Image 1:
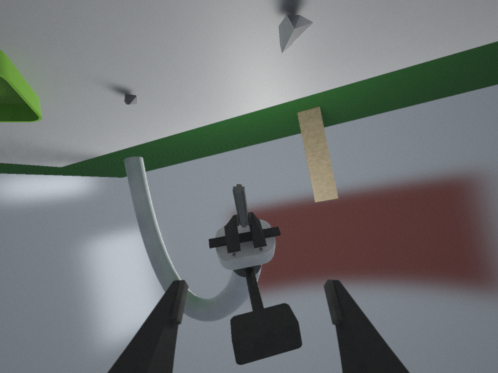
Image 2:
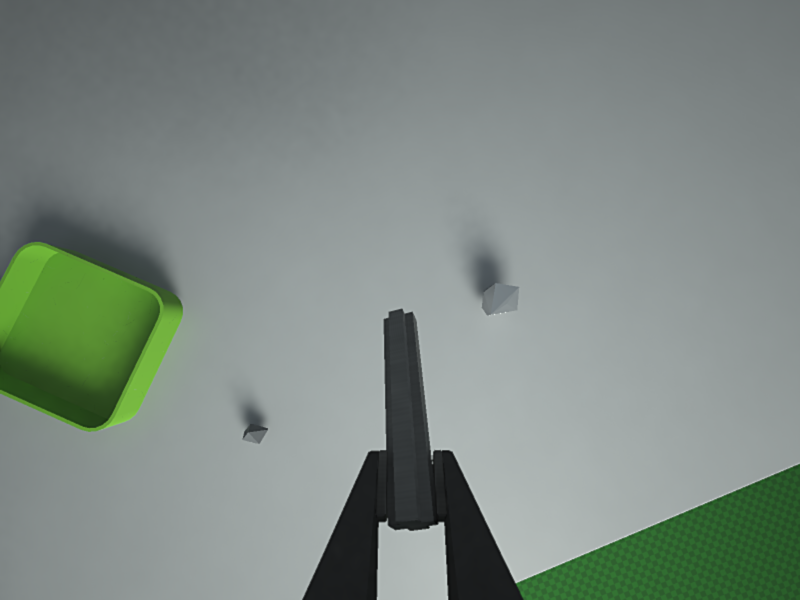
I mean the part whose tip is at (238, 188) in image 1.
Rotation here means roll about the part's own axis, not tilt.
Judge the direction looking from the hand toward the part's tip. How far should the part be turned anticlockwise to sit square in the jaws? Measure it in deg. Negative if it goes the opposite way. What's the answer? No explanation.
-16
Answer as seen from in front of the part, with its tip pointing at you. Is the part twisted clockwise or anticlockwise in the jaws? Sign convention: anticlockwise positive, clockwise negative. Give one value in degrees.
-16
